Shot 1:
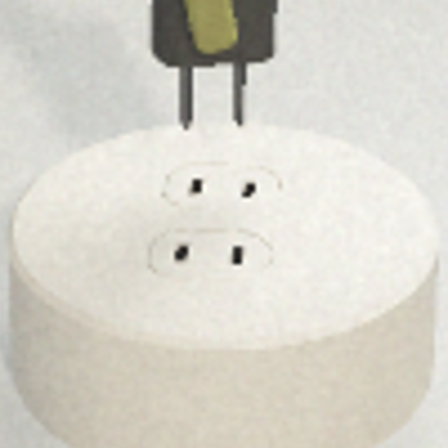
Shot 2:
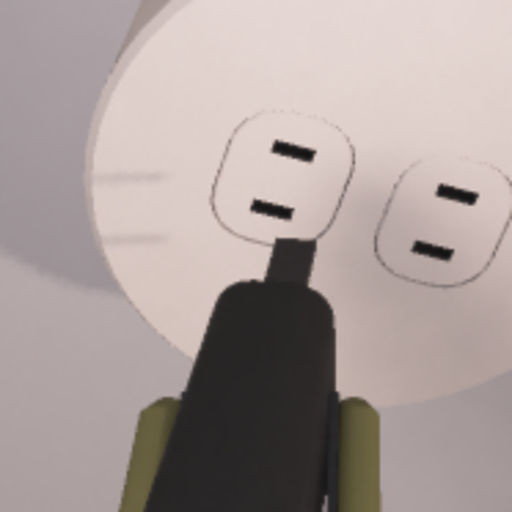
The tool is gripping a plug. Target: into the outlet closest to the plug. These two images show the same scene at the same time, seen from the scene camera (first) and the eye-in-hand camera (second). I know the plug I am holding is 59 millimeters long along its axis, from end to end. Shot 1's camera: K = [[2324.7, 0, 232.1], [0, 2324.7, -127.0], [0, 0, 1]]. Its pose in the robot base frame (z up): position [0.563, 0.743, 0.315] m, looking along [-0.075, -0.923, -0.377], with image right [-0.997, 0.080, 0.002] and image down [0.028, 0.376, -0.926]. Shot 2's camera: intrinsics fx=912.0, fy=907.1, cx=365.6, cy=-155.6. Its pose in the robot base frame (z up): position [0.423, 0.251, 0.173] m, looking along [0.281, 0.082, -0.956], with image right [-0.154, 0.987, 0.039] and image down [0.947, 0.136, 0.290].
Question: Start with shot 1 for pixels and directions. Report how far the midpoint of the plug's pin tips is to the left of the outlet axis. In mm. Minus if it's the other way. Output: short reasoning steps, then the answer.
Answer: Leading end at x=211, y=125, outlet at x=222, y=187
Gap along the axis ≈ 19.0 mm
Pushed straight in, it lands at x=211, y=195
Its miss has a component of 10.7 px left
Scale that way ≈ 4.19 px/mm
Offset = 10.7 / 4.19 = 2.6 mm
So: 2.6

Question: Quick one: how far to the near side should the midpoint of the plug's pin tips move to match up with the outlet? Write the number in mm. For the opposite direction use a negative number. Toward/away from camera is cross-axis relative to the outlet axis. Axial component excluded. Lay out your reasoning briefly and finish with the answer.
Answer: Shot 1: leading end at x=211, y=125, outlet at x=222, y=187
Shot 2: leading end at x=297, y=276, outlet at x=282, y=181
Let g be the gap along the axis, d the offset away from shot 1's camera, and s the offset to the right in shot 1
s ≈ -2.5 mm
In shot 1 it looks 14.6 mm out along the axis: 0.87 g + 0.5 d = 14.6
In shot 2 it looks 3.4 mm across the axis (right is positive): -0.99 d + 0.14 s = 3.4
Solving: g = 19.0 mm, d = -3.8 mm
So: -3.8

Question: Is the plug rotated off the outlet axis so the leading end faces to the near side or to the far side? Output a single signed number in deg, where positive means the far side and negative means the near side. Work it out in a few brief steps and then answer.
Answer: If it were straight, the plug would be seen about 62° from end-on
It's seen about 70° from end-on
Its rear end leans 70 - 62 = 8° to the far side, so its leading end points to the near side
So: -8

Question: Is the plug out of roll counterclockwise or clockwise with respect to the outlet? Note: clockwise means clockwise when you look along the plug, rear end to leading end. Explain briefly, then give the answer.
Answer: Across its leading end, its midline runs from x=182, y=127 to x=241, y=123
Matched to the outlet, that would run from x=181, y=123 to x=241, y=126
So it's rolled about 19° counterclockwise
So: Counterclockwise
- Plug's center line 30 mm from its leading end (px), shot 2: x=257, y=443
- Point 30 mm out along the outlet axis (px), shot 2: x=272, y=314
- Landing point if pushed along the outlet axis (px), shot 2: x=300, y=196

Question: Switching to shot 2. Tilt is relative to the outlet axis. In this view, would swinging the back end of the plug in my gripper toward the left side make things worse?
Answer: Yes

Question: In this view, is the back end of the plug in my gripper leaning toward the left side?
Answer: Yes

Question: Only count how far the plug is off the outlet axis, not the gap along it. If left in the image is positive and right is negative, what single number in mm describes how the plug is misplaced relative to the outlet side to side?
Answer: -3.4 mm
